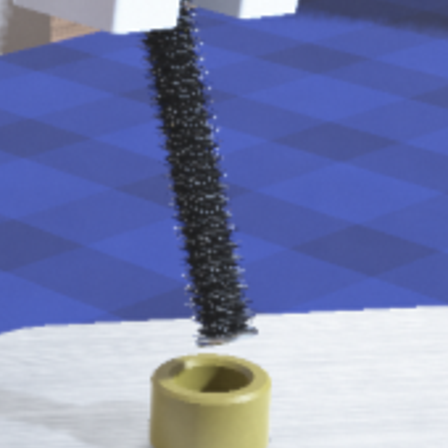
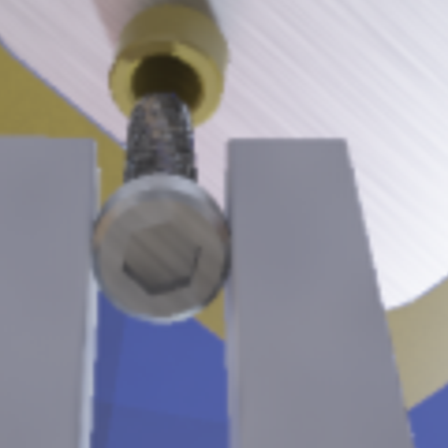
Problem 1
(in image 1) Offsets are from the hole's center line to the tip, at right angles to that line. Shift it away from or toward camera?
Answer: Away

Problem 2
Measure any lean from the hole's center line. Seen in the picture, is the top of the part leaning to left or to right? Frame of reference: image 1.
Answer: left

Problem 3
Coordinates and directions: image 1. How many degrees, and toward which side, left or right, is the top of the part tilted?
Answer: 13 degrees, left

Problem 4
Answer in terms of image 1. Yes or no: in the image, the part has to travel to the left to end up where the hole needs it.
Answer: Yes

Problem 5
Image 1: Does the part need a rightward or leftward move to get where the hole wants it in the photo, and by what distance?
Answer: Leftward, 1.3 mm

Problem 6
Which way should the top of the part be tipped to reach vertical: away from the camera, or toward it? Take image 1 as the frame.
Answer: toward

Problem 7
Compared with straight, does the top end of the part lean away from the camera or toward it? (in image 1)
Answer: away
